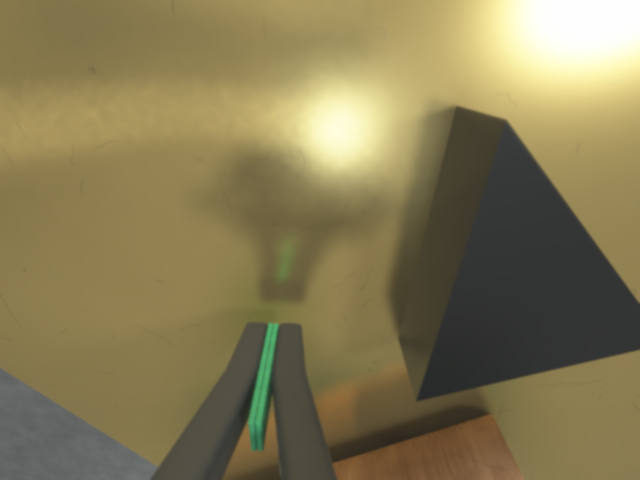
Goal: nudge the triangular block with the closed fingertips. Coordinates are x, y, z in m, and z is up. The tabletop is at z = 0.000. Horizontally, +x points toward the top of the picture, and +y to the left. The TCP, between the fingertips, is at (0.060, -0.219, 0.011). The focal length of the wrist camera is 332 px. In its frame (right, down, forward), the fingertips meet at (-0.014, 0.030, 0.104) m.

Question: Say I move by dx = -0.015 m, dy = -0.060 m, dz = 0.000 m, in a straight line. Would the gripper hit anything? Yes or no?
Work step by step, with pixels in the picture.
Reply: Path of the gripper's tip: (274, 335) to (457, 370)
Height above the table: 0.011 m to 0.011 m
After 0.032 m, a finger hits the triangular block at (416, 400).
Answer: Yes
